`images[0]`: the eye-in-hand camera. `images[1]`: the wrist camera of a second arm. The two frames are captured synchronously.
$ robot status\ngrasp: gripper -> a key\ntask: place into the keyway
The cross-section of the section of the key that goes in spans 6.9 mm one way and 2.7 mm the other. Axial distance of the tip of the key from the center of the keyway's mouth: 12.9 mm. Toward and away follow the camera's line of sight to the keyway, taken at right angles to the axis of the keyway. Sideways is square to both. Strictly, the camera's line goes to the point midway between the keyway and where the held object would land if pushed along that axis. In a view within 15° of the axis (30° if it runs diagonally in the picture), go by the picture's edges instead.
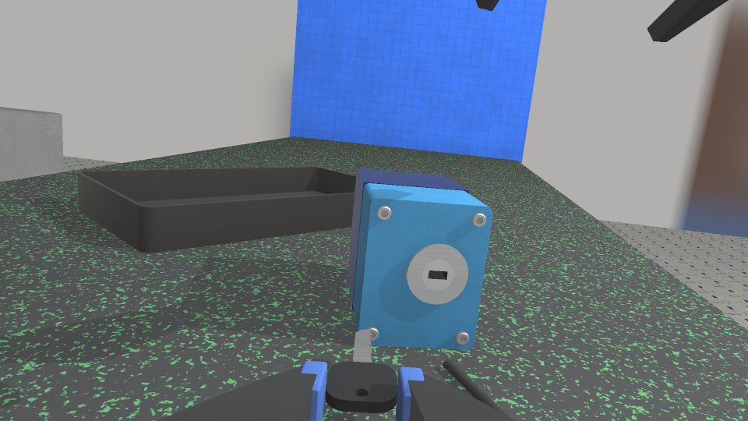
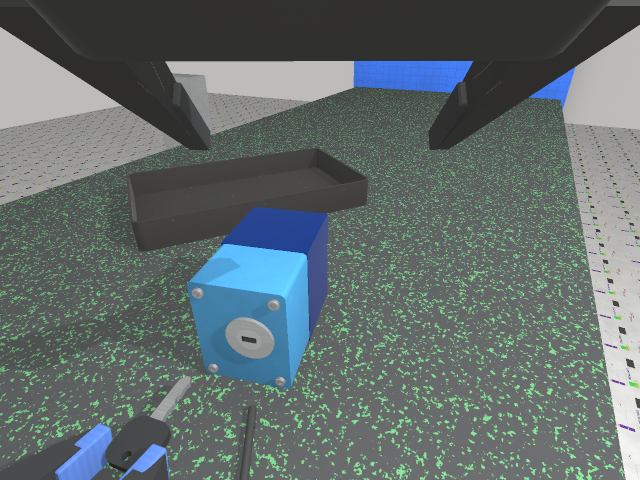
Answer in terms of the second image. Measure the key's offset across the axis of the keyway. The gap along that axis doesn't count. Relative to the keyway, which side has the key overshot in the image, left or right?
Left
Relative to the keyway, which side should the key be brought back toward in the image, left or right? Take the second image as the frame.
Right
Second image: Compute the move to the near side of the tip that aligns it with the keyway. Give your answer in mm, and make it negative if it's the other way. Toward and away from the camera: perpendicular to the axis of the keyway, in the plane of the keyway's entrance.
+31.5
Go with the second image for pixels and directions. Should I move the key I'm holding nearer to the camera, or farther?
I should move it nearer.
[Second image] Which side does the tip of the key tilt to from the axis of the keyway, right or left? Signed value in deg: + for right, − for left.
+4.2
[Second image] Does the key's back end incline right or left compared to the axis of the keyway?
left
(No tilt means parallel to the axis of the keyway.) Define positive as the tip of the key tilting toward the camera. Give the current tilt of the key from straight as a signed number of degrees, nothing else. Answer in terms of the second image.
4.5
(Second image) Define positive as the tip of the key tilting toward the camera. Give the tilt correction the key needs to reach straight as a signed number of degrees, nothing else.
-4.5
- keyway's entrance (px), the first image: [437, 275]
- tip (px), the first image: [364, 332]
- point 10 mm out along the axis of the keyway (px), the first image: [443, 283]
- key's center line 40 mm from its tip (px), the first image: [361, 394]
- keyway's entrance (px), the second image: [249, 339]
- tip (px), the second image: [189, 378]
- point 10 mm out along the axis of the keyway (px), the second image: [240, 355]
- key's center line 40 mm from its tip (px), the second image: [130, 454]
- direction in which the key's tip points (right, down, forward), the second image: [0.33, -0.50, 0.80]
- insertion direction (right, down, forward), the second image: [0.24, -0.48, 0.84]
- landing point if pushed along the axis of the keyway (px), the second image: [202, 358]
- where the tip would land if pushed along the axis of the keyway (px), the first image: [362, 318]
